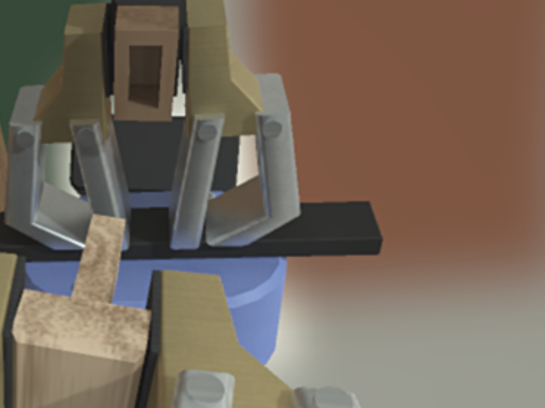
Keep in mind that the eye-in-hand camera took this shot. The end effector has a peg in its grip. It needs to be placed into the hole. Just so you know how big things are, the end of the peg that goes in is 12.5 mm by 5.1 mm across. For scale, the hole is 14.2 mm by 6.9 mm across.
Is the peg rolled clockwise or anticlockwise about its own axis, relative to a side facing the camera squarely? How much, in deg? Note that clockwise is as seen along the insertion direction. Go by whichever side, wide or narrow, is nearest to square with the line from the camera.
anticlockwise, 5°
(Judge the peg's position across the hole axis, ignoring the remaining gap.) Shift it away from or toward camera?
Away
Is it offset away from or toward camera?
Toward
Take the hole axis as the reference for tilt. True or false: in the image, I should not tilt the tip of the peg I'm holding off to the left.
False
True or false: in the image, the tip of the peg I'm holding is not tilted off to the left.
True
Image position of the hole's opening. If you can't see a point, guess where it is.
(144, 77)
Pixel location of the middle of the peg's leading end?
(105, 247)
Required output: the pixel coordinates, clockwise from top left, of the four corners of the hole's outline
(129, 45), (162, 45), (158, 108), (127, 107)
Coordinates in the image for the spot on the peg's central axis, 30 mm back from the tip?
(72, 387)
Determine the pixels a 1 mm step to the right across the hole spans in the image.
4.7
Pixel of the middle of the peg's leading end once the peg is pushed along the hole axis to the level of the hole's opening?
(121, 68)
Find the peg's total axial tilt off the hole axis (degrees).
5°
